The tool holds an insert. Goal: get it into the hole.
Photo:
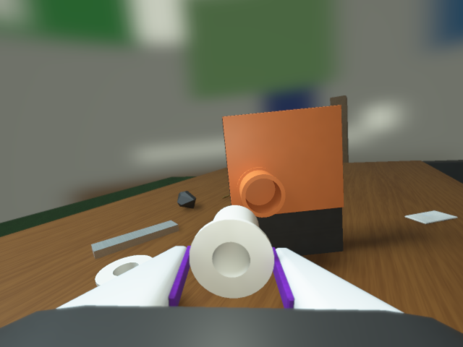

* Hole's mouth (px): [263, 196]
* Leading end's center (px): [235, 227]
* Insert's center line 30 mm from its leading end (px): [231, 259]
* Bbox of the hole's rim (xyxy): [245, 178, 281, 213]
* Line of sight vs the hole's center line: 17°
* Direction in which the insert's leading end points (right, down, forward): [0.07, -0.16, 0.98]
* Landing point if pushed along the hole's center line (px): [233, 206]
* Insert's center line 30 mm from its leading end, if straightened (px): [238, 258]
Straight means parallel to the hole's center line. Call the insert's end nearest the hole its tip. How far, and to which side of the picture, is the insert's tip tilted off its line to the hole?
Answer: 5° to the right
